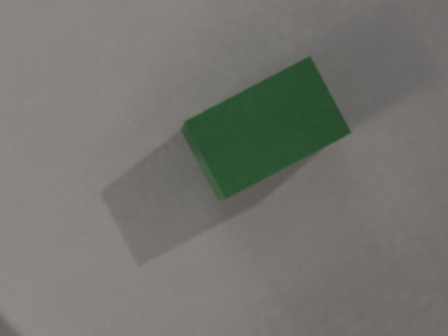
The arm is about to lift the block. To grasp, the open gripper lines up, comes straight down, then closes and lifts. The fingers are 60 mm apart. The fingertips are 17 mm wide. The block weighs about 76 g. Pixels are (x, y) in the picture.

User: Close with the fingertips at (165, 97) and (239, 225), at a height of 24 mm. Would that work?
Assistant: Yes.
